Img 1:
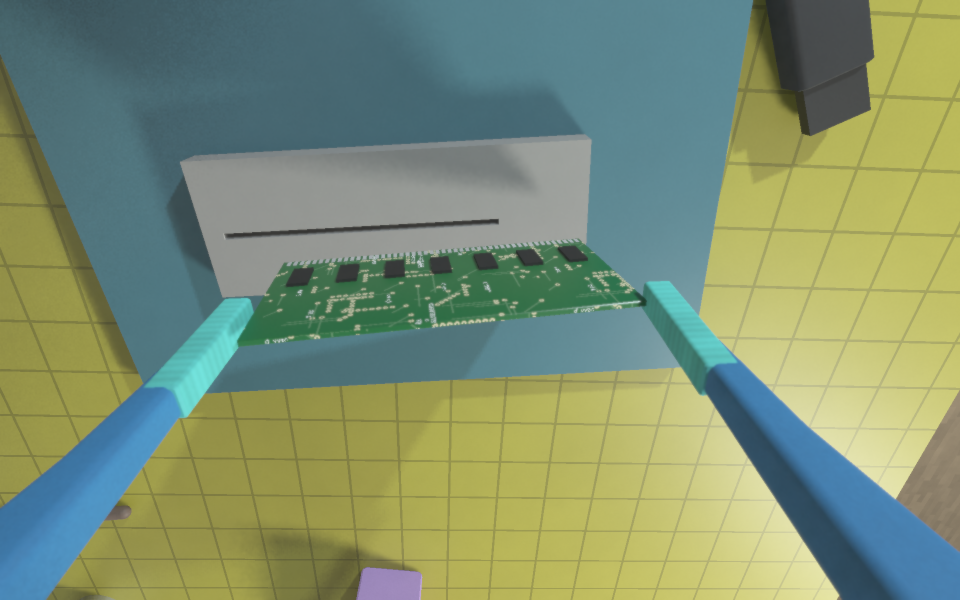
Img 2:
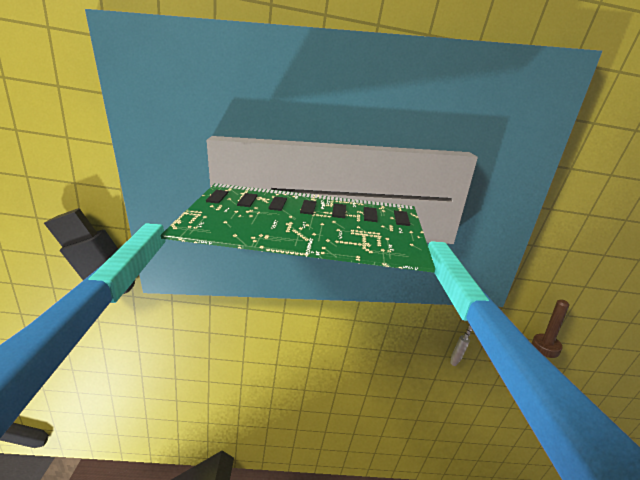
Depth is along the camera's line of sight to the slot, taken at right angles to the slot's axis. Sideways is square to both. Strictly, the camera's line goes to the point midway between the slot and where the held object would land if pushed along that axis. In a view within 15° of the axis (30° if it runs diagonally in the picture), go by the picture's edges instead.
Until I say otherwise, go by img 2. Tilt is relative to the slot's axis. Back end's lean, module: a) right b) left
b
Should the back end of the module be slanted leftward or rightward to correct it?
It should be slanted rightward.
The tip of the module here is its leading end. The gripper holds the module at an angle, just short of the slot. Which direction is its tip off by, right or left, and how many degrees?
Right, 8 degrees
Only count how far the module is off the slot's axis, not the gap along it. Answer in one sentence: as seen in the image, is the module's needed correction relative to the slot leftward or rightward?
Its needed correction is rightward.
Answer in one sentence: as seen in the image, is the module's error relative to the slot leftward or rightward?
Its error is leftward.
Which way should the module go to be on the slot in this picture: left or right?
right
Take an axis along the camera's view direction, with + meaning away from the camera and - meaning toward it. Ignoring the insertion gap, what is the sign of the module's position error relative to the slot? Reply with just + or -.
-
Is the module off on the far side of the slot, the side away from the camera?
No
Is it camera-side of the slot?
Yes.
